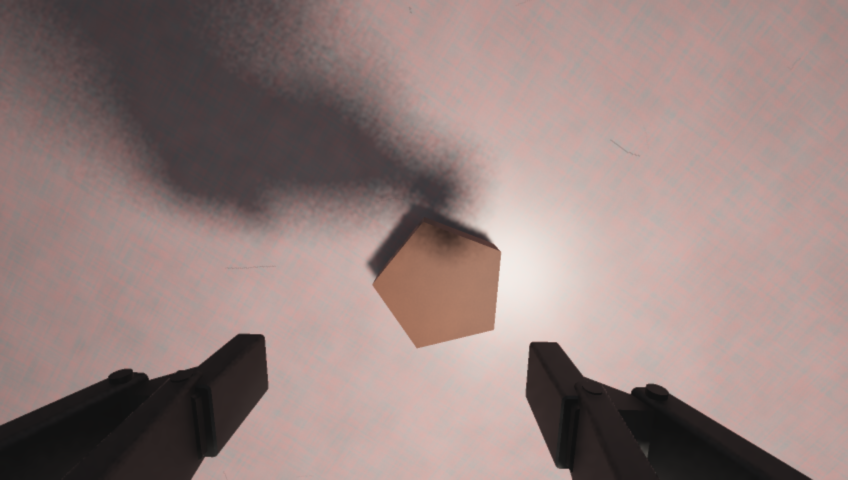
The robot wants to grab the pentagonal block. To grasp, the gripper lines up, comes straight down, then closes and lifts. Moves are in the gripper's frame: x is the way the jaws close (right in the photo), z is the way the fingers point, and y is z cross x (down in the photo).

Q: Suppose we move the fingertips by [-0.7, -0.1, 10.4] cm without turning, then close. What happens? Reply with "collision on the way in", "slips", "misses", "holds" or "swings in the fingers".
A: collision on the way in

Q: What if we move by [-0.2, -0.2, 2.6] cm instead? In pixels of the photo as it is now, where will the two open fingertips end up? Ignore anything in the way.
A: [292, 323] and [502, 328]

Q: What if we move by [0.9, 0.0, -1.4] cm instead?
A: [276, 389] and [573, 398]

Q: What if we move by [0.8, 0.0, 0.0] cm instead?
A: [290, 363] and [550, 370]
